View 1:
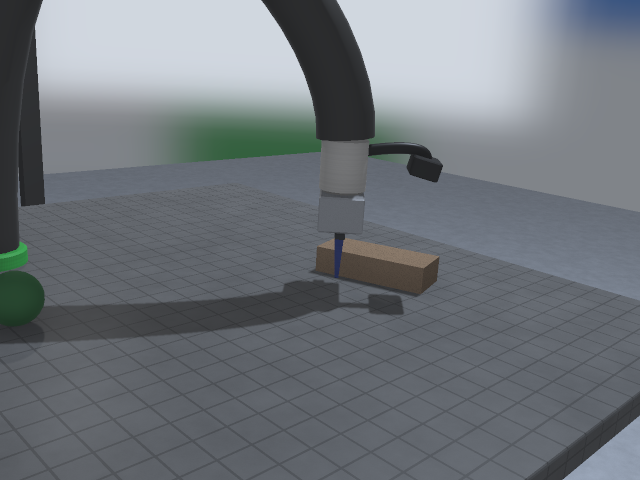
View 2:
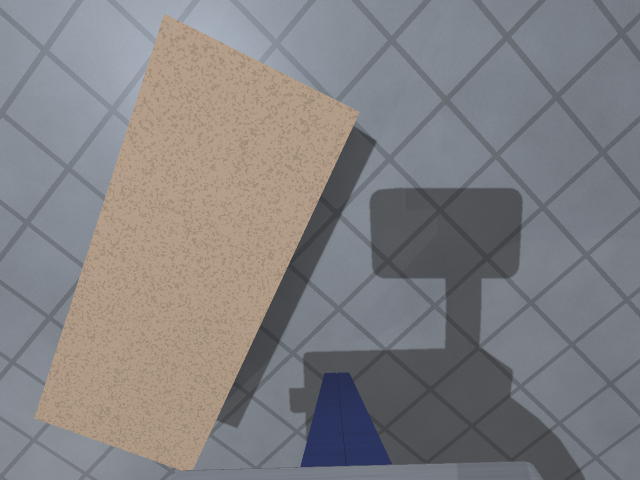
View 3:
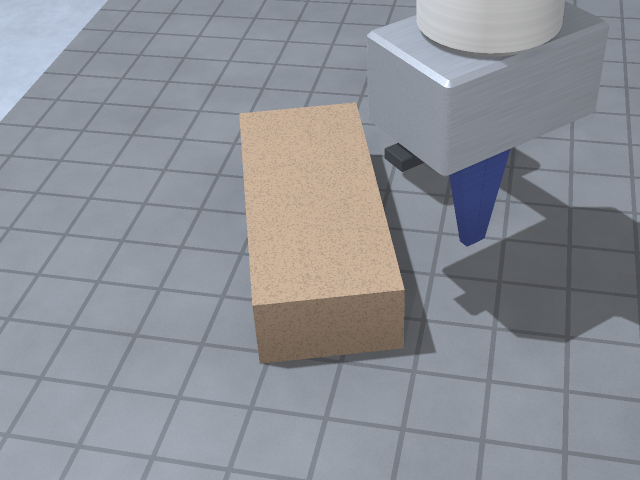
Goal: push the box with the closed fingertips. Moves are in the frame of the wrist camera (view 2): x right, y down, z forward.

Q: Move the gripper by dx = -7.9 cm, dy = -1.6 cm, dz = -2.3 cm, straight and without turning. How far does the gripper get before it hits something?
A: About 3.6 cm

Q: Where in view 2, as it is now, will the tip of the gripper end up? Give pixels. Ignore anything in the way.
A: (130, 358)

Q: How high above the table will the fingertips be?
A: 3.2 cm

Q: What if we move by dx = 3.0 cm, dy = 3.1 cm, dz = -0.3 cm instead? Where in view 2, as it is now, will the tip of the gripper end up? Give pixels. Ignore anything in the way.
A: (406, 449)

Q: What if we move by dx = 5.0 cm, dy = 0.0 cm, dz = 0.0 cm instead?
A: (447, 376)
